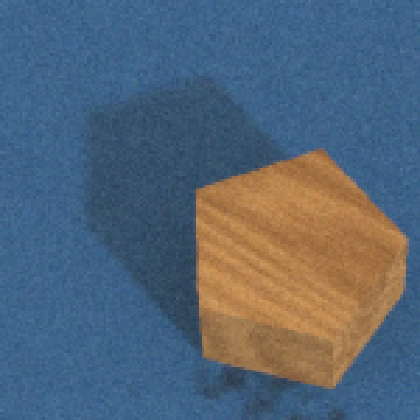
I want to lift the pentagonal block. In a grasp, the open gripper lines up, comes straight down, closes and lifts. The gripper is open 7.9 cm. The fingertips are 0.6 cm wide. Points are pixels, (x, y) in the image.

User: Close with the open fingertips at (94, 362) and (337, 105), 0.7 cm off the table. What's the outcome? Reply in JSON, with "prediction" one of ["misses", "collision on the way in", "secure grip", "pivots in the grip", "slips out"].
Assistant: {"prediction": "slips out"}
